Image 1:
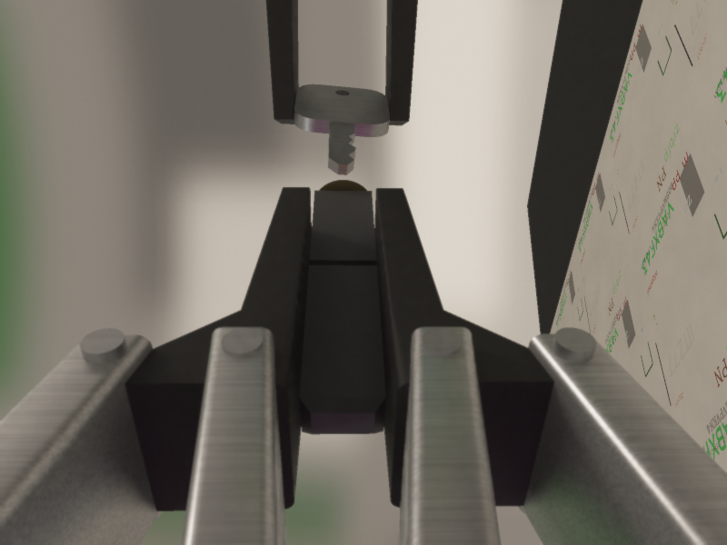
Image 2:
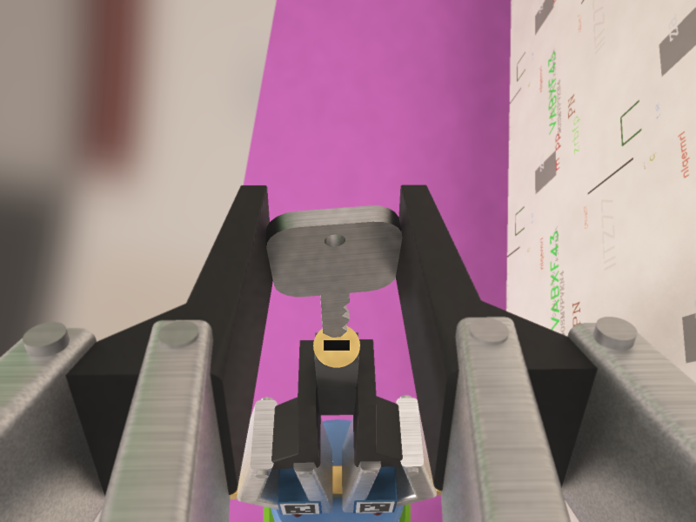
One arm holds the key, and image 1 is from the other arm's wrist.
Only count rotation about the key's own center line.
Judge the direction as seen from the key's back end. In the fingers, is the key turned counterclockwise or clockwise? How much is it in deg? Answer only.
5 deg counterclockwise
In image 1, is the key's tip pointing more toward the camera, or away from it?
toward
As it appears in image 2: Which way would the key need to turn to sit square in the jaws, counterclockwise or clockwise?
clockwise
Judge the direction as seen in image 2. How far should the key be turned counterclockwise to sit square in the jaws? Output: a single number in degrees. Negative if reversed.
-5
